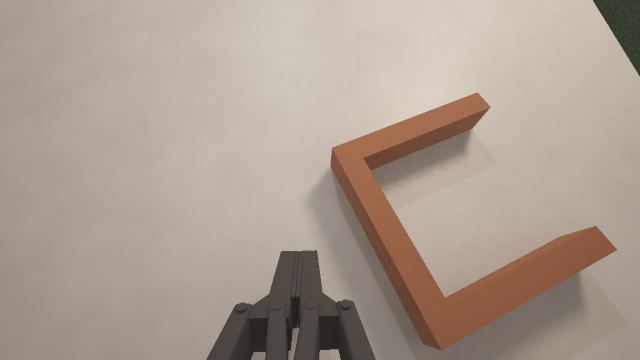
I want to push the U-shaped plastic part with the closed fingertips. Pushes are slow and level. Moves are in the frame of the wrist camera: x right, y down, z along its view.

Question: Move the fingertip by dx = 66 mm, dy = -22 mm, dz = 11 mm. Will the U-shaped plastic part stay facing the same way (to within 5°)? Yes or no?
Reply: Yes
